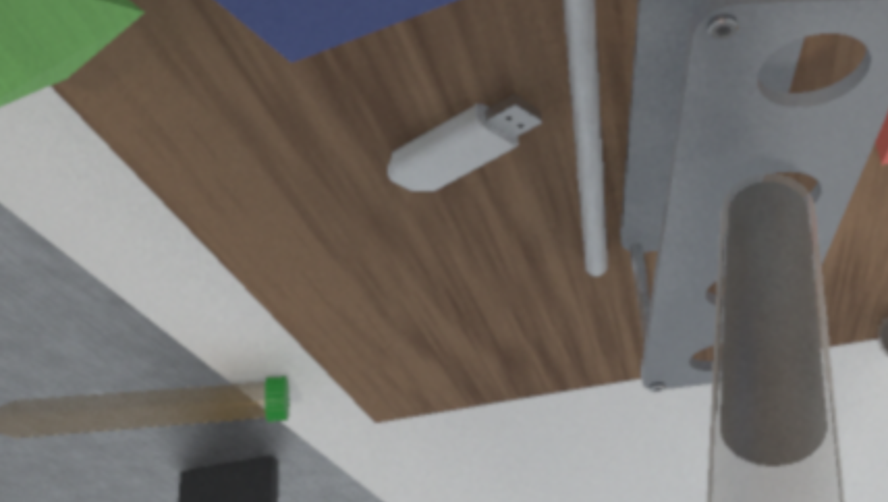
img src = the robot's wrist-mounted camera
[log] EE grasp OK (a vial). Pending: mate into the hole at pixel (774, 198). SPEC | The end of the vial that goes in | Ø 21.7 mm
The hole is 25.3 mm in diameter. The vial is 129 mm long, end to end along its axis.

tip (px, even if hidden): [767, 212]
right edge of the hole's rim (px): [821, 187]
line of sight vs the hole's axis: 60°
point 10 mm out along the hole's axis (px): [781, 231]
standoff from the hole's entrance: 19.3 mm
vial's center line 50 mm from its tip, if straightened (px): [813, 419]
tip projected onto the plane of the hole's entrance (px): [752, 143]
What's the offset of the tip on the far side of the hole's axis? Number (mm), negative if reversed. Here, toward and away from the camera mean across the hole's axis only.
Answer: -27.9
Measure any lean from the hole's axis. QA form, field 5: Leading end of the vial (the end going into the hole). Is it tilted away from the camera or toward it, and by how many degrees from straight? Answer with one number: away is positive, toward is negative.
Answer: 30°
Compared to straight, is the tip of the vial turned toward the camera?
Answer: No
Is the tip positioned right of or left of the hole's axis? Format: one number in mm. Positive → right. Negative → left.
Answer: -2.3
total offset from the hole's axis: 28.0 mm
